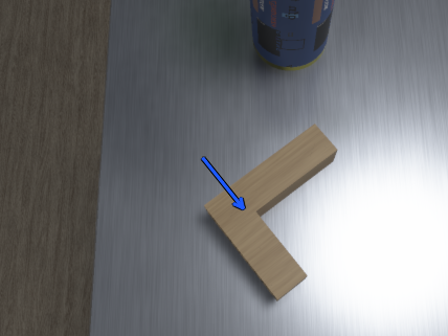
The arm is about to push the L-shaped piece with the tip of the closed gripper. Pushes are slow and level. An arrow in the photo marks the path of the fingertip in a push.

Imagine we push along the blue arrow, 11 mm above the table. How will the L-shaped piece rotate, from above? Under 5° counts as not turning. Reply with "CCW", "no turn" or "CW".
CCW

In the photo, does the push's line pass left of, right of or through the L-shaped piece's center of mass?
Left of it

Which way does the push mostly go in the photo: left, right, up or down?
down

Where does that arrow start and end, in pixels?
From (203, 158) to (242, 207)
